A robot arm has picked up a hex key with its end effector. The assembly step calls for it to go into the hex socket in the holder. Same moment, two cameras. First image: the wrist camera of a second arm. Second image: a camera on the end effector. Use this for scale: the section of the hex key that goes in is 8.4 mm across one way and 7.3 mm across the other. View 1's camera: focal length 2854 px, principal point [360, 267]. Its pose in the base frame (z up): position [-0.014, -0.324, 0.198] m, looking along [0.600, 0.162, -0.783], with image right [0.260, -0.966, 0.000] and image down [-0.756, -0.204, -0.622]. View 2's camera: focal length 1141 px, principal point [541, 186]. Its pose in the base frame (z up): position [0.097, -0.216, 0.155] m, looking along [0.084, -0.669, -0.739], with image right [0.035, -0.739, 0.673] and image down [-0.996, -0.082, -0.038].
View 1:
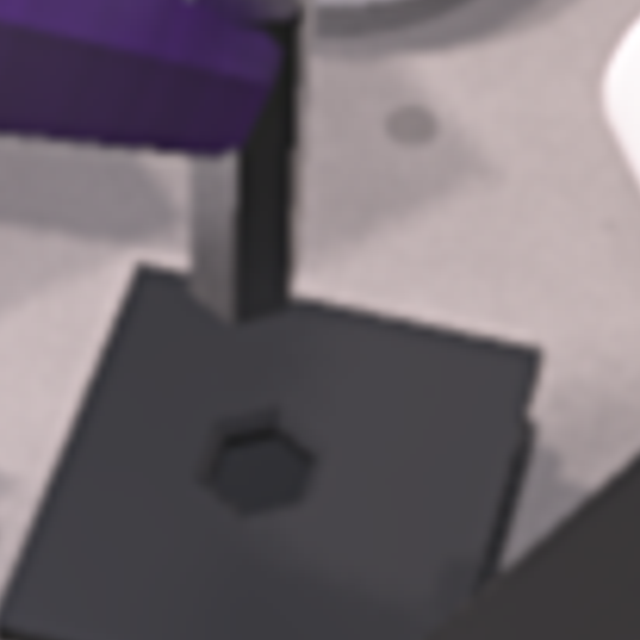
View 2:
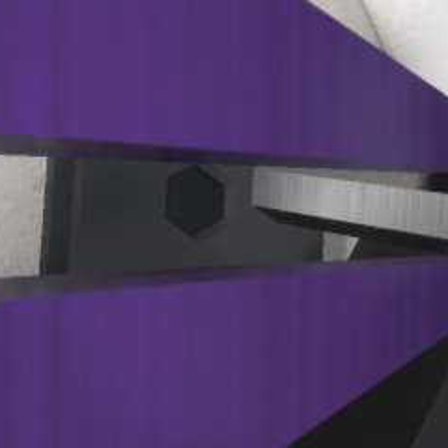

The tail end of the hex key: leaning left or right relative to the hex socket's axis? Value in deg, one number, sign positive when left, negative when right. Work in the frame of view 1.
-2
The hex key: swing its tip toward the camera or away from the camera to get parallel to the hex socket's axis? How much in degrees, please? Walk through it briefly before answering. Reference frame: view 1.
If it were straight, the hex key would be seen about 38° from end-on
It's seen about 31° from end-on
Its tail end leans 38 - 31 = 7° toward the camera, so its tip points away from the camera
=> Toward, 7°
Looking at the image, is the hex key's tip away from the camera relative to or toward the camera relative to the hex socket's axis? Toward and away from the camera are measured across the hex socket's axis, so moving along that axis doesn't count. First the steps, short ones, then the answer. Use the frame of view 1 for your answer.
View 1: tip at [245, 280], hex socket at [261, 461]
View 2: tip at [277, 186], hex socket at [201, 200]
Let g be the gap along the axis, d the offset away from view 1's camera, and s the offset to the right in view 1
s ≈ -0.6 mm
In view 1 it looks 13.2 mm out along the axis: 0.57 g + 0.82 d = 13.2
In view 2 it looks -1.0 mm across the axis (down is positive): -0.98 d - 0.19 s = -1.0
Solving: g = 21.5 mm, d = 1.1 mm
=> Away
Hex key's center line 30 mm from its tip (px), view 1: [251, 41]
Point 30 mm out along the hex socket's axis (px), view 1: [250, 218]
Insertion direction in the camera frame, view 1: [0.00, 0.62, 0.78]
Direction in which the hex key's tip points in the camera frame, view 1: [-0.05, 0.51, 0.86]
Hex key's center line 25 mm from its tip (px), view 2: [414, 207]
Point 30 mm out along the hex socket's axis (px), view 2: [321, 192]
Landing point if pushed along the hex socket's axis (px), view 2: [195, 192]
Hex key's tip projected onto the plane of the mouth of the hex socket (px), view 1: [253, 450]
